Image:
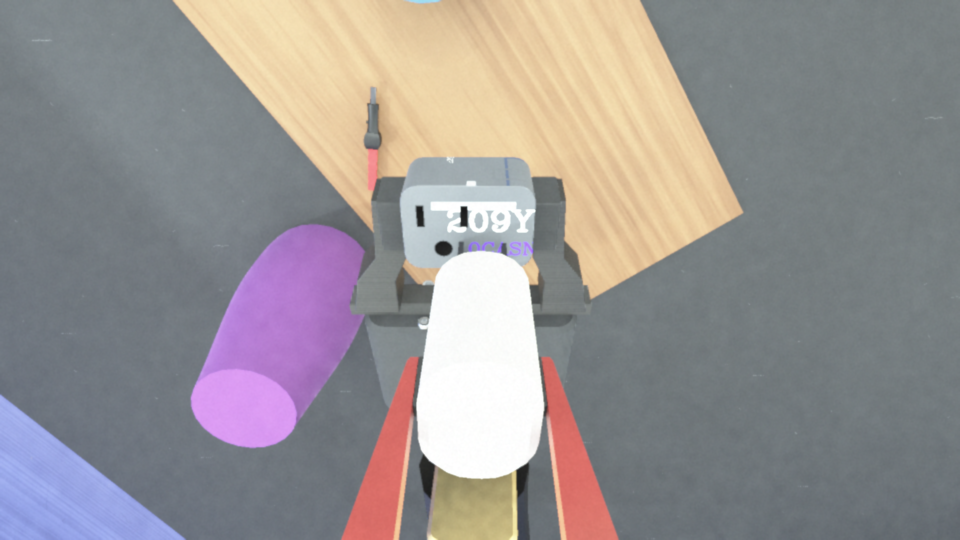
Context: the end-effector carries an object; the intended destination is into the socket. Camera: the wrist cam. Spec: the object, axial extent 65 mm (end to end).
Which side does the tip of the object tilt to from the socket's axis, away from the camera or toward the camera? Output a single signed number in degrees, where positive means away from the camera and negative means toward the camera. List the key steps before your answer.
If it were straight, the object would be seen about 35° from end-on
It's seen about 31° from end-on
Its back end leans 35 - 31 = 4° toward the camera, so its tip points away from the camera
Answer: 4

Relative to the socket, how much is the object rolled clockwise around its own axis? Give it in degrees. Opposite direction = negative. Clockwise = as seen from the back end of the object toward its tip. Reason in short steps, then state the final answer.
Across its tip, its midline runs from [458, 264] to [504, 266]
Matched to the socket, that would run from [458, 265] to [504, 265]
So it's rolled about 2° clockwise
Answer: 2

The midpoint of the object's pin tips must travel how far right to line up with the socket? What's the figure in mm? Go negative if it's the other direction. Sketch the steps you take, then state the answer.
Tip at [481, 265], socket at [442, 231]
Gap along the axis ≈ 0.6 mm
Pushed straight in, it lands at [481, 264]
Its miss has a component of 40.6 px right
Scale that way ≈ 3.32 px/mm
Offset = 40.6 / 3.32 = 12.2 mm
Answer: -12.2

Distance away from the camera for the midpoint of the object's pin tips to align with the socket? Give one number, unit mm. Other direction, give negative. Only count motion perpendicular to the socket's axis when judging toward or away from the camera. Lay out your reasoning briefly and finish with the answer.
Tip at [481, 265], socket at [442, 231]
Gap along the axis ≈ 0.6 mm
Pushed straight in, it lands at [481, 264]
Its miss has a component of 30.2 px away from the camera
Scale that way ≈ 2.8 px/mm
Offset = 30.2 / 2.8 = 10.8 mm
Answer: -10.8

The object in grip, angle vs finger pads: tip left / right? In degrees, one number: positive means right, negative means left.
1

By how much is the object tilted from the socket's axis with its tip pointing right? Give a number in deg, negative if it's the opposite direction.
1
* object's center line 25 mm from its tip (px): [481, 314]
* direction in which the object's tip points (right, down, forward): [0.01, -0.53, 0.85]
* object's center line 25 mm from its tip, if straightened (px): [481, 318]
